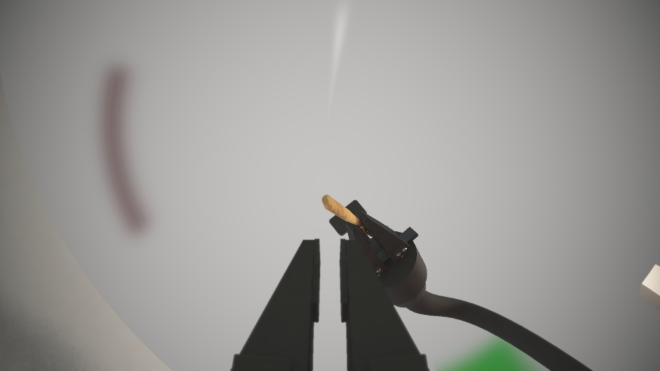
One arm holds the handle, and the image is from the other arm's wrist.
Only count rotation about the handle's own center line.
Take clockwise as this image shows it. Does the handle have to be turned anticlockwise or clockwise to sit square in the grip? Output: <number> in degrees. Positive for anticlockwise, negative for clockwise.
16
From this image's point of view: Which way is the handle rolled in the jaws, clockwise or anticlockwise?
clockwise
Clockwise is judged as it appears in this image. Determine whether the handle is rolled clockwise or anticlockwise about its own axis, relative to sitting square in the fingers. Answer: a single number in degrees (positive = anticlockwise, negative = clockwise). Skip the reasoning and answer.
-16
